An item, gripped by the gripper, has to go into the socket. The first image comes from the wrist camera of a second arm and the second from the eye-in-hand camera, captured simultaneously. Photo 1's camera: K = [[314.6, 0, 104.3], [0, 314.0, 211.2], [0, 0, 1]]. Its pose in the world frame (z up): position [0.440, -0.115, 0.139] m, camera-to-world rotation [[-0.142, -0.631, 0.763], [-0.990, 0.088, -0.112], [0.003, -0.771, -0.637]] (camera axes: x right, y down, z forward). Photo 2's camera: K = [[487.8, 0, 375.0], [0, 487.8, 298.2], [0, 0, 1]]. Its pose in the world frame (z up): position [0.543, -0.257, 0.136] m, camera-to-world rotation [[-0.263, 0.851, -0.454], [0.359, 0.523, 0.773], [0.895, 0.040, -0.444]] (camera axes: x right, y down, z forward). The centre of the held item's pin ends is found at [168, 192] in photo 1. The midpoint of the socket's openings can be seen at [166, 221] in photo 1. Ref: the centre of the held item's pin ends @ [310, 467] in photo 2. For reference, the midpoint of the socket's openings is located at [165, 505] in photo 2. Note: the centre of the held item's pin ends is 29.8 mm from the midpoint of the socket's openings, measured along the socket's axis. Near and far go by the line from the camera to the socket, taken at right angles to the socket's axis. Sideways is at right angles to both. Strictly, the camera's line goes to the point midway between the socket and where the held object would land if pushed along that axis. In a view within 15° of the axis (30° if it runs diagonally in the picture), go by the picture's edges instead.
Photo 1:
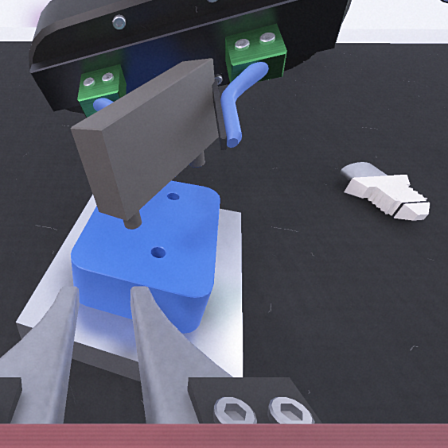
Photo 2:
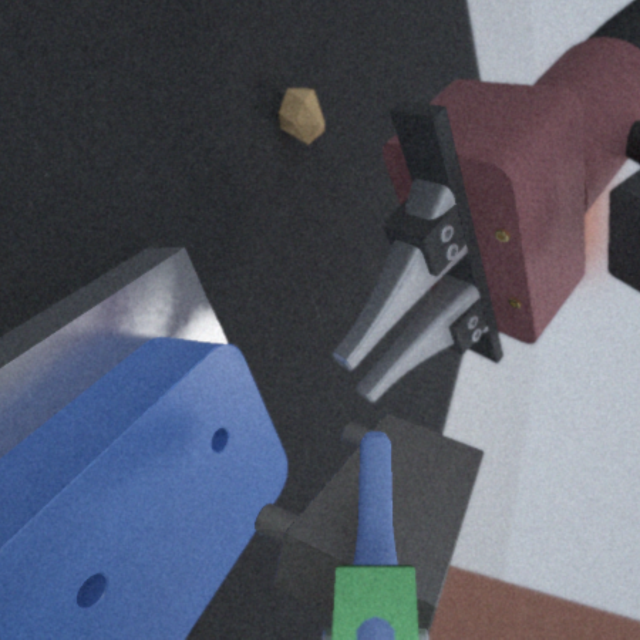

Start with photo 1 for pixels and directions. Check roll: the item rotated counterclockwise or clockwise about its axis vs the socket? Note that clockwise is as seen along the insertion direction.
Clockwise
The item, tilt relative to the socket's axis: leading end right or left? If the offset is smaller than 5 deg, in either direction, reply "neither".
Right
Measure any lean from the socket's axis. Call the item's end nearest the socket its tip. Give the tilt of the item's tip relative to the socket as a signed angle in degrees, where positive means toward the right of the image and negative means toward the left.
+16°
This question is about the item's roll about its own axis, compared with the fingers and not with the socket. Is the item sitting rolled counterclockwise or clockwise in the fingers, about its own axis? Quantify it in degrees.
32 deg clockwise
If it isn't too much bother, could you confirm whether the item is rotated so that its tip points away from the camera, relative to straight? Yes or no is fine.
No
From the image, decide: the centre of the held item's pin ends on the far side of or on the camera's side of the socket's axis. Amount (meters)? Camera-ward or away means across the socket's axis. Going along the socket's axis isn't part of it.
0.0190 m to the camera's side
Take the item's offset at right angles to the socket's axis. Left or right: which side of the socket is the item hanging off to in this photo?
left
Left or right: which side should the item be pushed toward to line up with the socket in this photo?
right
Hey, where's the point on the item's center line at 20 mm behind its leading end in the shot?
[159, 141]
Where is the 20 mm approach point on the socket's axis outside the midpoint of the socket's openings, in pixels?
[172, 186]
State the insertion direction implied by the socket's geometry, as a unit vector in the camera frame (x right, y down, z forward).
[0.00, 0.77, 0.64]
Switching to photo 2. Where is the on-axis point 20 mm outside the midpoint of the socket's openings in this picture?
[229, 526]
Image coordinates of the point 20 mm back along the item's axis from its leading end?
[386, 500]
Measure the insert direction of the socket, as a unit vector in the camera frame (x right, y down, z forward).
[-0.90, -0.04, 0.44]
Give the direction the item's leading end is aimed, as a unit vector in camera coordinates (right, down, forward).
[-0.91, -0.28, 0.29]
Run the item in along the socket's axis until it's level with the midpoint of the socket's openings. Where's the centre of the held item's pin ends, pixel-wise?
[216, 445]
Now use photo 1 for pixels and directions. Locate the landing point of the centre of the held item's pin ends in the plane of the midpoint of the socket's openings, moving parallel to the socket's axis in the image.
[159, 248]
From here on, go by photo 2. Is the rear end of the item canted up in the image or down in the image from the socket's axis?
Down
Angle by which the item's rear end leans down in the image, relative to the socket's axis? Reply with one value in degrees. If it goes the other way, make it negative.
8
